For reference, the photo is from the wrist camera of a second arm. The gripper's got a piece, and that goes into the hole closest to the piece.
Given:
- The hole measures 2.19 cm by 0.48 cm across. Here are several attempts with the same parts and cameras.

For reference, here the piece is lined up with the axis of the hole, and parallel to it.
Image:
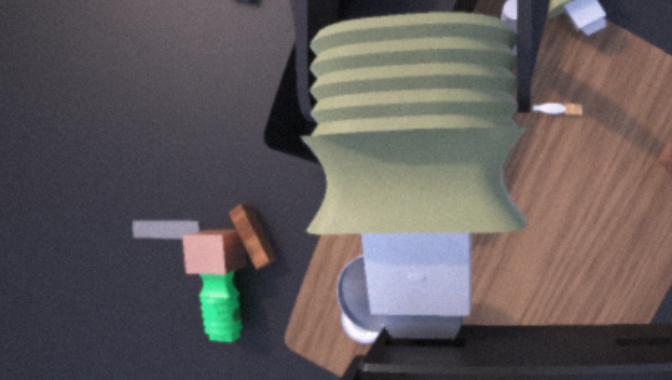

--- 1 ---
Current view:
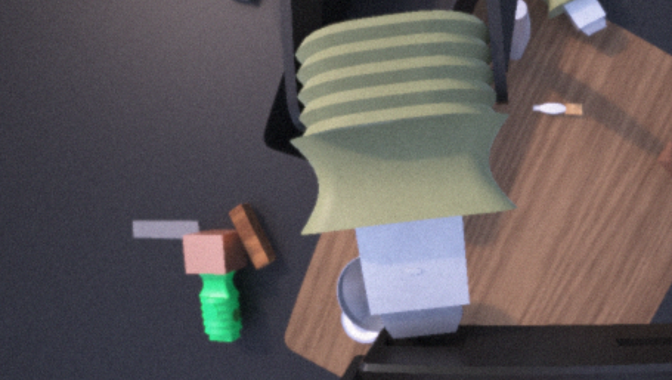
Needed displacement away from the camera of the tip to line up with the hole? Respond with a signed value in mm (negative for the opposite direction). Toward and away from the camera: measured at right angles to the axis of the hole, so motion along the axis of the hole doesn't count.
0
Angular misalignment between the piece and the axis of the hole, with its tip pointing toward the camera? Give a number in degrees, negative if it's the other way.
6
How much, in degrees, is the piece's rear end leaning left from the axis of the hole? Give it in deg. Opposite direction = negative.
4
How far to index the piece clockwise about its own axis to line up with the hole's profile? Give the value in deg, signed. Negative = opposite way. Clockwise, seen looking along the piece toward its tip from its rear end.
7
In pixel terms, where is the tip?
[424, 333]
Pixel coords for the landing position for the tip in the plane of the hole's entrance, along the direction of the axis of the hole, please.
[425, 343]

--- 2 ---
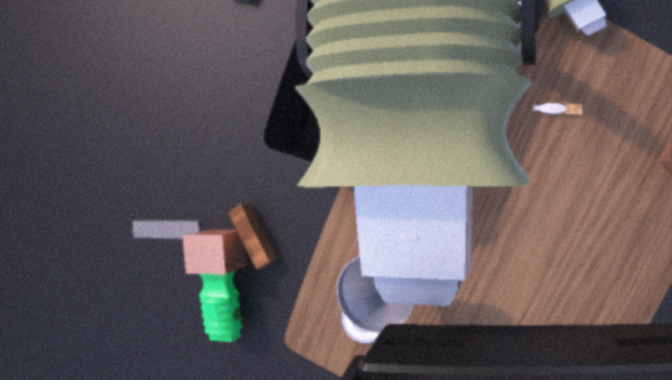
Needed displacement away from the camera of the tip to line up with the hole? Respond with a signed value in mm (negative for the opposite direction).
4
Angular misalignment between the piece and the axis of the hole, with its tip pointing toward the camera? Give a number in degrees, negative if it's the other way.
-1
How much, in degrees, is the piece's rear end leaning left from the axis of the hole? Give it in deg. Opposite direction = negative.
-1
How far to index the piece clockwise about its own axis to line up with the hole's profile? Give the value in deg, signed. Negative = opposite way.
-4
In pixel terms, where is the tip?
[418, 302]
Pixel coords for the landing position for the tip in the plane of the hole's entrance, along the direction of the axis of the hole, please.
[421, 349]

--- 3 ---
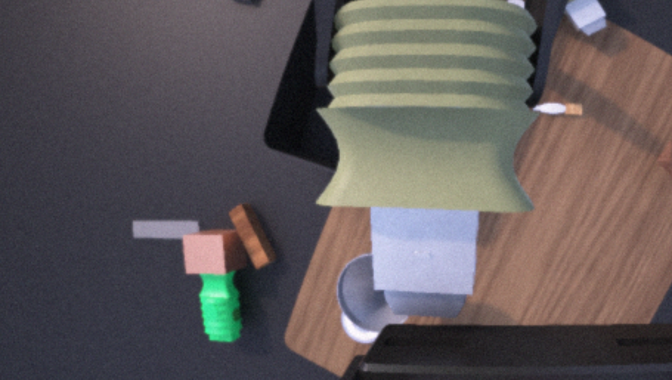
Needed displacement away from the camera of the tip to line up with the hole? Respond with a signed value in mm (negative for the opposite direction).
-3
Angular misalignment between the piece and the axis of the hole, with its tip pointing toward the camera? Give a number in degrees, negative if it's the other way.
-1
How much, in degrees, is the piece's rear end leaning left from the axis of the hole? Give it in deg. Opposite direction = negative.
-3
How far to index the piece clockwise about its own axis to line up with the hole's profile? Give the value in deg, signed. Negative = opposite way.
1
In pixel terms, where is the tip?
[425, 314]
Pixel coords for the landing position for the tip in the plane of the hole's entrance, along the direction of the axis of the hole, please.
[427, 338]

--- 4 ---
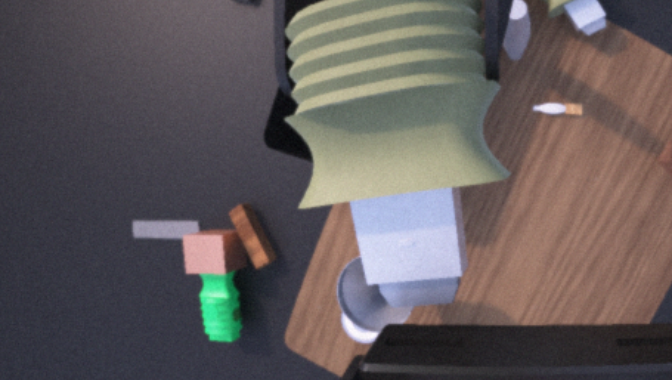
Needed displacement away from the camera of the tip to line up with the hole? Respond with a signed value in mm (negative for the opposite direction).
-3
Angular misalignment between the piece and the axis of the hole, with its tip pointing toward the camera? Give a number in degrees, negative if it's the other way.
2
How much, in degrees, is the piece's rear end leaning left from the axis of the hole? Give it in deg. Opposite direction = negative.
6
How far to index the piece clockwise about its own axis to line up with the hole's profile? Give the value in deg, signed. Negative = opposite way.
-4
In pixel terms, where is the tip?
[423, 303]
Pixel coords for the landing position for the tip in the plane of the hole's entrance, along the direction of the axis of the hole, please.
[425, 337]

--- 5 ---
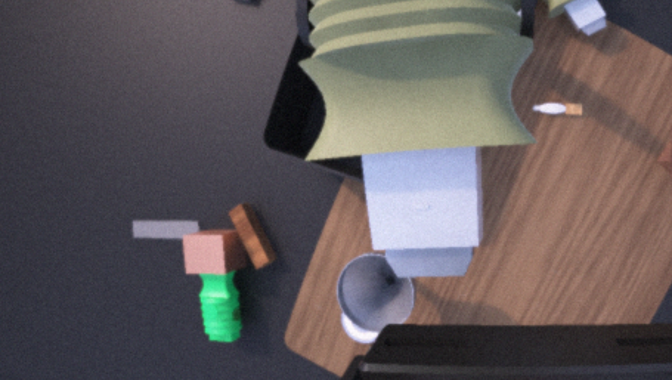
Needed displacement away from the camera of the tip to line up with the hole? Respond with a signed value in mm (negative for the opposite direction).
4
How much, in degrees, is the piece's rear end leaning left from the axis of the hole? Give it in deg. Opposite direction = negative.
2
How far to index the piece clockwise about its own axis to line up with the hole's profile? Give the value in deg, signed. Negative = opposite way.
-3
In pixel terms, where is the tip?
[431, 274]
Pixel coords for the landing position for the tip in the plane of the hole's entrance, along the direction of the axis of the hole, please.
[436, 348]

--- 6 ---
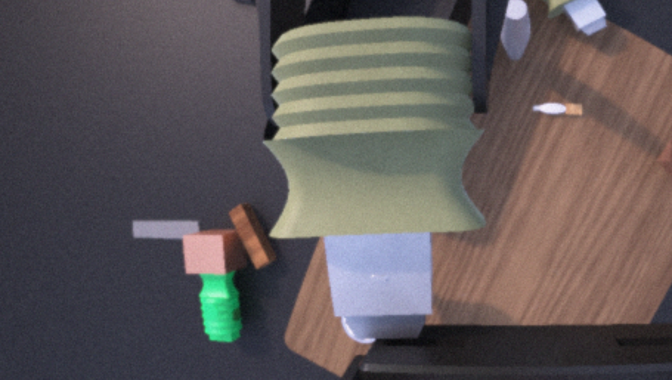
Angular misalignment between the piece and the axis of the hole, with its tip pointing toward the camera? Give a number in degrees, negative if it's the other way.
0
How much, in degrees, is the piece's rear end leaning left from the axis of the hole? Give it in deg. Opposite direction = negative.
0
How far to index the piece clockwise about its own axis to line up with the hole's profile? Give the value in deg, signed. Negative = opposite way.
7
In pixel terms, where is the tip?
[387, 336]
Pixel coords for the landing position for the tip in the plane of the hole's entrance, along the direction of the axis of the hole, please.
[388, 342]

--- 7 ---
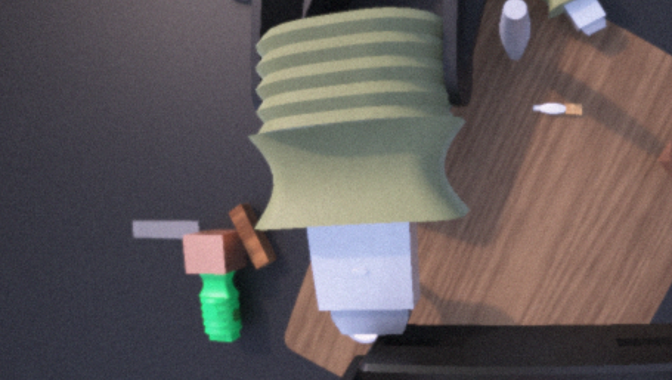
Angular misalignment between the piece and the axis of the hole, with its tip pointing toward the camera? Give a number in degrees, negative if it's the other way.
3
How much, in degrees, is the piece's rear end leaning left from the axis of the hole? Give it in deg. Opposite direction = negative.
1
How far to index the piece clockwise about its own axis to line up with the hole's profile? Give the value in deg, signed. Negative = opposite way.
1
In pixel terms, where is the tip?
[373, 332]
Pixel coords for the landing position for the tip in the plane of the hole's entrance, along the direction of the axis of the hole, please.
[374, 344]
